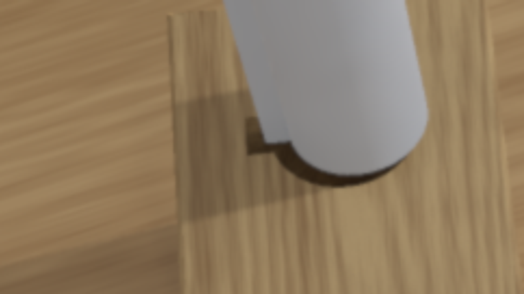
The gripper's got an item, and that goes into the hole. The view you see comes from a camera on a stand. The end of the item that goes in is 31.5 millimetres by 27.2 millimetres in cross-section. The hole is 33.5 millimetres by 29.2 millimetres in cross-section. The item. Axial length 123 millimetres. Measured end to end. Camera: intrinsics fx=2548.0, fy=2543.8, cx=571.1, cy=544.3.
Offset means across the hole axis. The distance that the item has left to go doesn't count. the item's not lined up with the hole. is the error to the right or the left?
to the right

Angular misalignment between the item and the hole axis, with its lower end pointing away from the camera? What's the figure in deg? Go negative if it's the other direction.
-4.0

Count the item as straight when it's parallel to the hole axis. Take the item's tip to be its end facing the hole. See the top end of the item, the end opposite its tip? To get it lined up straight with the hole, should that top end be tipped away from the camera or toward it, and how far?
Toward the camera, 4.0 degrees.

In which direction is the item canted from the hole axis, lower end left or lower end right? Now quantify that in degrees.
Right, 2.8°

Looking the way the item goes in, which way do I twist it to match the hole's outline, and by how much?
Counterclockwise, 2.9°

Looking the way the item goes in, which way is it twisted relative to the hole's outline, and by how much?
Clockwise, 2.9°
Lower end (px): (358, 119)
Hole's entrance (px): (343, 125)
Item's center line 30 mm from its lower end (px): (331, 12)
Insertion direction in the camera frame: [0.03, 0.46, 0.89]
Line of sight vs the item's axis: 41.5°
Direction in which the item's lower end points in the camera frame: [0.09, 0.51, 0.85]
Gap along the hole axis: 1.4 mm
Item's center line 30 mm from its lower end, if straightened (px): (340, 19)
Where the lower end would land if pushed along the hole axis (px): (358, 123)
